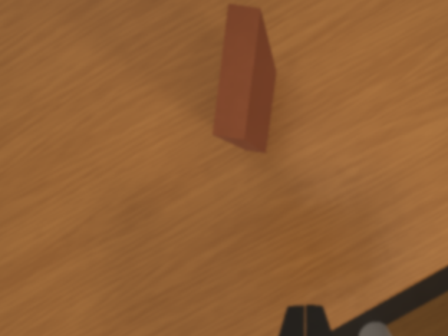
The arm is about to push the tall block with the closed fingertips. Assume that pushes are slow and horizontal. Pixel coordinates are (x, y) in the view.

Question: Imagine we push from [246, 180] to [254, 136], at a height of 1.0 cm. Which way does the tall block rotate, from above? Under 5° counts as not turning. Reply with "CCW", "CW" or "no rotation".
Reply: no rotation
